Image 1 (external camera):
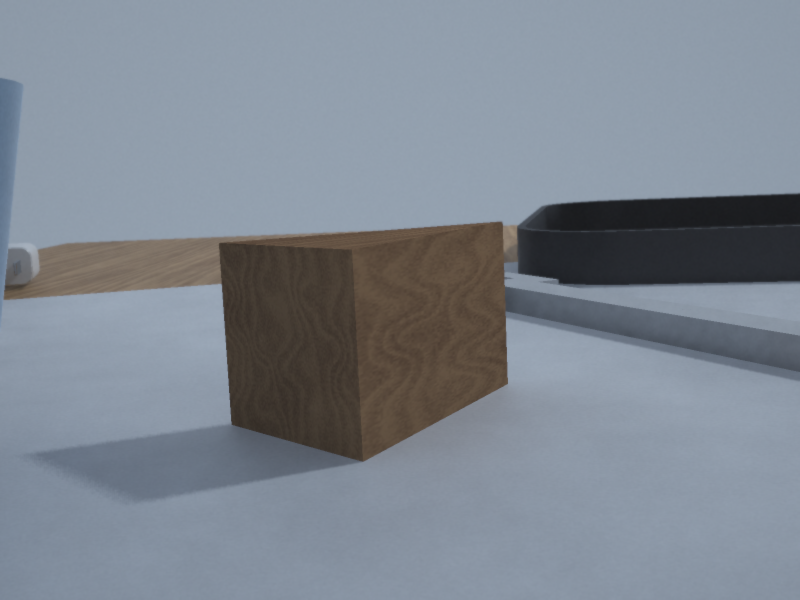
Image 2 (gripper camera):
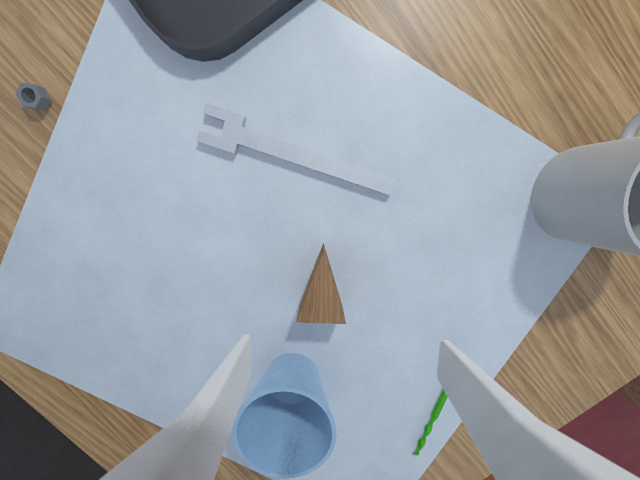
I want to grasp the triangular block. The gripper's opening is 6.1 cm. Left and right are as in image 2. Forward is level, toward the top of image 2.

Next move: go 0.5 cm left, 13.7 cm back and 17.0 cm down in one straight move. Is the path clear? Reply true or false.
false
